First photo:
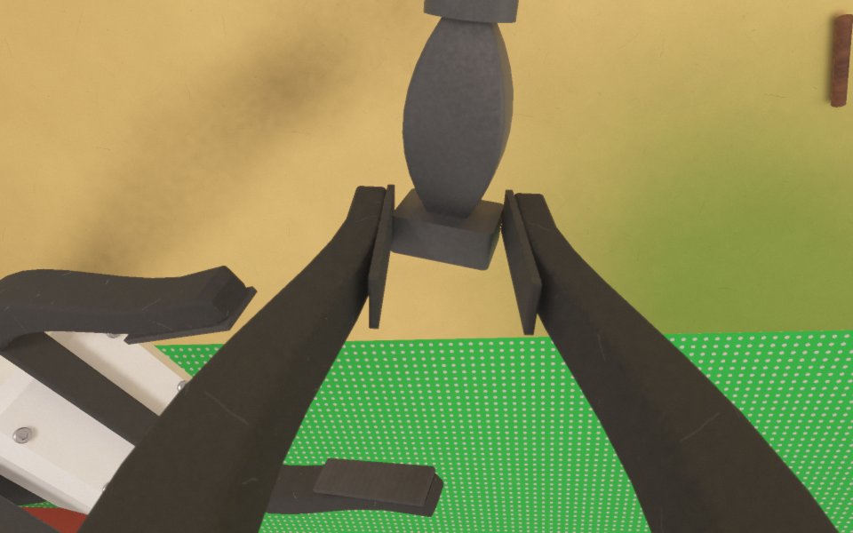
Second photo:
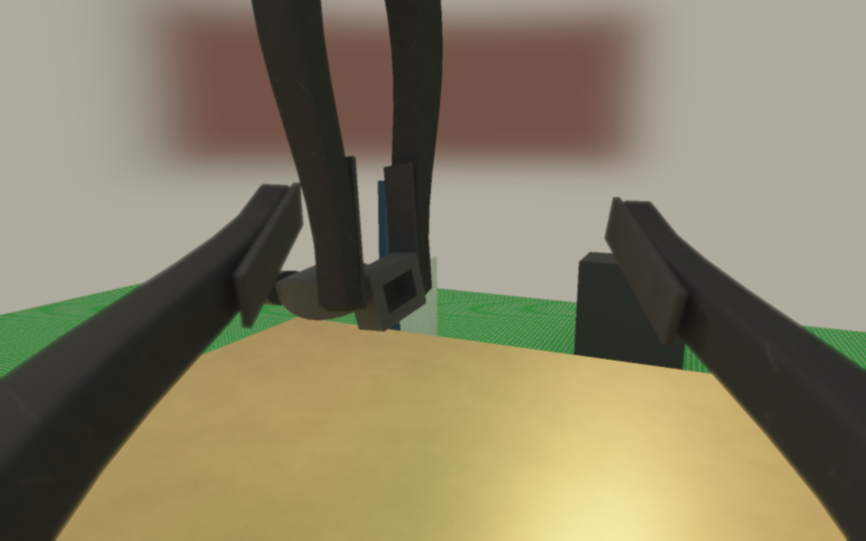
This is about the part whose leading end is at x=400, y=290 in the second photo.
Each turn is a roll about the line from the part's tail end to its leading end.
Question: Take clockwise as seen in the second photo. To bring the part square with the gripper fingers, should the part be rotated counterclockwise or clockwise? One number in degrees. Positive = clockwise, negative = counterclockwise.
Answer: 15
